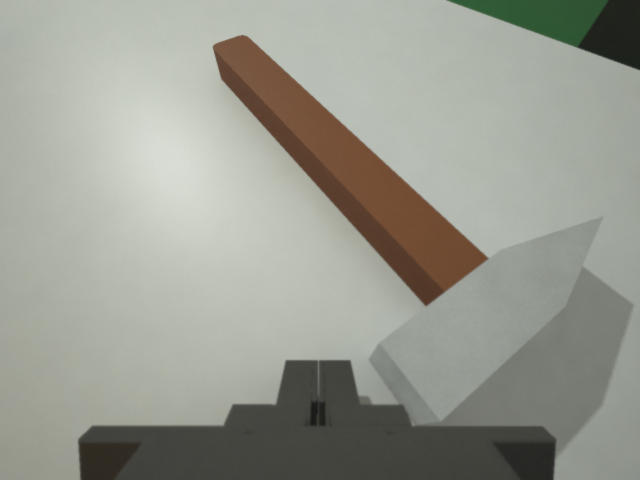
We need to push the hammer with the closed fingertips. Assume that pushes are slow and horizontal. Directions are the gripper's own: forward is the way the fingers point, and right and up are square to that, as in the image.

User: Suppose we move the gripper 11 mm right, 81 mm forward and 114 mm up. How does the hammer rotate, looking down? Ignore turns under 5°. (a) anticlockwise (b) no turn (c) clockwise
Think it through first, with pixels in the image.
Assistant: The push goes from [318, 370] to [335, 135].
In the image, it goes mostly up.
The center of mass is at [457, 289]. Projected to the push's height, it's at [453, 294].
The push's line passes left of the center of mass.
Pushing up, left of the center of mass, turns it clockwise.
Answer: c

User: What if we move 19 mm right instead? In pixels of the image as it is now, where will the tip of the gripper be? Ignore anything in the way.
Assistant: [365, 370]
